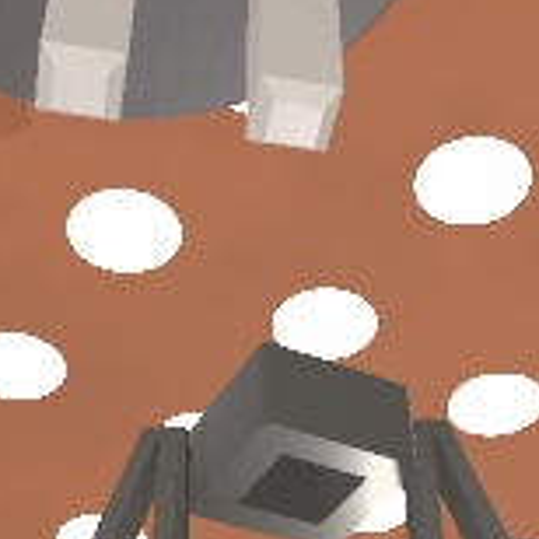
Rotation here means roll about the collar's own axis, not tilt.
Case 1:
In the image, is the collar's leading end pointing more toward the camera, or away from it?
Away

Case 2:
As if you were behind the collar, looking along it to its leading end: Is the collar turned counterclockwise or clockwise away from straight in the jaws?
Clockwise
